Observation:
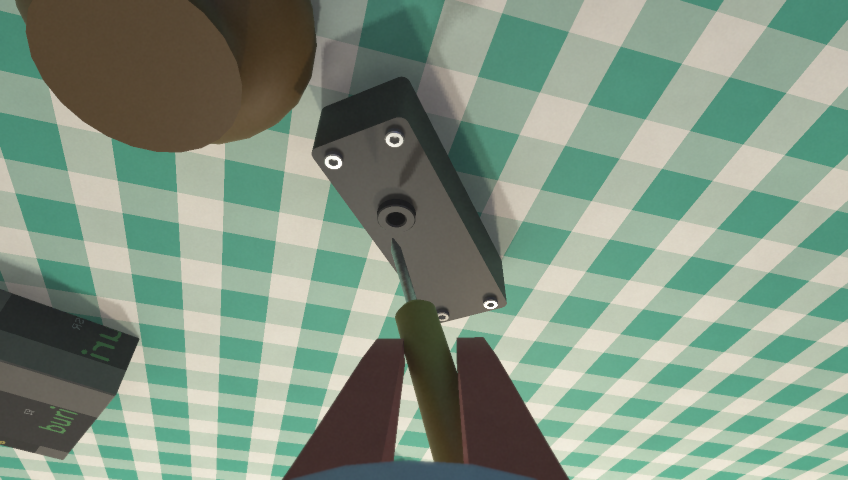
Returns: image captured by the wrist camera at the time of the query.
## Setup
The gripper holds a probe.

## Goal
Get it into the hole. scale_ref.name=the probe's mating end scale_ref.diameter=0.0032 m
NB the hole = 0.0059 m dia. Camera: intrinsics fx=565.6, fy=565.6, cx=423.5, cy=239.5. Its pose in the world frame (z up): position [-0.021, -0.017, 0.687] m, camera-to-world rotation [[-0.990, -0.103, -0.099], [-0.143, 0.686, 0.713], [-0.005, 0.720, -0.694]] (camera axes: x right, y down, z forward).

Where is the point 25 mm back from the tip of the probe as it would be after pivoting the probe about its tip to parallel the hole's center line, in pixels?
[388, 303]

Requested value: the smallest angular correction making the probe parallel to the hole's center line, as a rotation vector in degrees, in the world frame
[-2, 15, 0]

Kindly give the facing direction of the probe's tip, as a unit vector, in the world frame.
[0.25, 0.03, -0.97]

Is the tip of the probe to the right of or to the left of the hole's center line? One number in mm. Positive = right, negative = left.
-1

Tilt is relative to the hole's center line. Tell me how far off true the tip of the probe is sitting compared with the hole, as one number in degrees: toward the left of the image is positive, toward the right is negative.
15°

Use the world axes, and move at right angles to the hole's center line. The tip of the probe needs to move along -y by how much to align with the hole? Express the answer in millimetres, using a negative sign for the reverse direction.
0

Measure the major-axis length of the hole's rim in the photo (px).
18 px

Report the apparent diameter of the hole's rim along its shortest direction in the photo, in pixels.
13 px

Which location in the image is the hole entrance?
[396, 219]

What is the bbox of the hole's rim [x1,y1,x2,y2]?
[386, 213, 405, 226]

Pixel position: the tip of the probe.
[392, 238]

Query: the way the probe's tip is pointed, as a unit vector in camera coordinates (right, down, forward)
[-0.25, -0.70, 0.67]

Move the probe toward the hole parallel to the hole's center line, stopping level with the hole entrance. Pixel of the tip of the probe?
[393, 219]

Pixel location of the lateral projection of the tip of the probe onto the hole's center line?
[395, 238]

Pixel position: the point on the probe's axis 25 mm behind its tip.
[411, 301]

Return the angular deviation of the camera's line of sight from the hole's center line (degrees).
44 degrees
